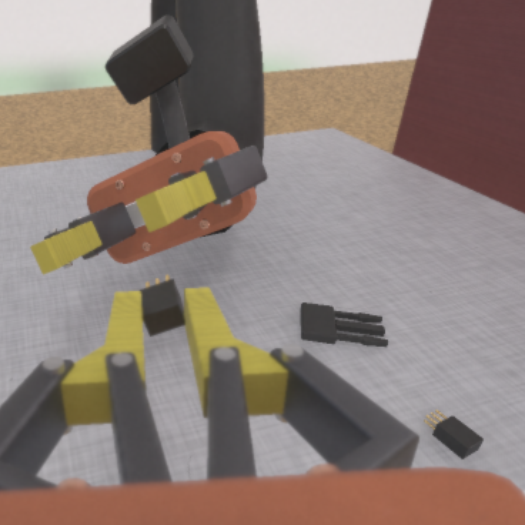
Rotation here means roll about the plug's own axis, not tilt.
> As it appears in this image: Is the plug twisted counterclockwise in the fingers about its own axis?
yes
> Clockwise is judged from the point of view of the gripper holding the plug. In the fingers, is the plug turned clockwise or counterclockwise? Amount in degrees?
counterclockwise, 18°
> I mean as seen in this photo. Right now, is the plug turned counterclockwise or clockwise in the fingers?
counterclockwise
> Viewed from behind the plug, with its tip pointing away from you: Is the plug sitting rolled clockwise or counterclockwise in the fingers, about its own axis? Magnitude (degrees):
counterclockwise, 18°
